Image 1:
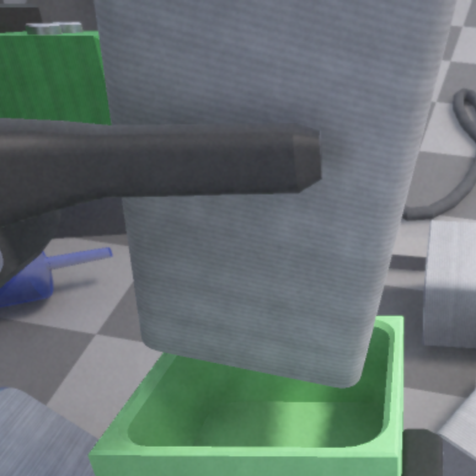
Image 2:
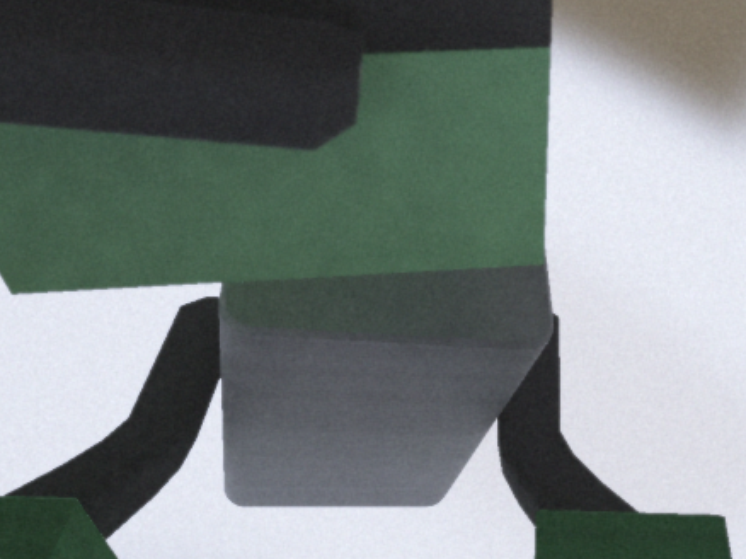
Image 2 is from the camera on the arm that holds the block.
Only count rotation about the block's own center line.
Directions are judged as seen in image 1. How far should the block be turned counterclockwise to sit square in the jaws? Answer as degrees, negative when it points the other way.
6
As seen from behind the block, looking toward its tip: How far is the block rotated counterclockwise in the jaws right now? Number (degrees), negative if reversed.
-6
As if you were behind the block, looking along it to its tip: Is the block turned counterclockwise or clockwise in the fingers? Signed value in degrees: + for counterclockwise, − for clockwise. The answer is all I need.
-6
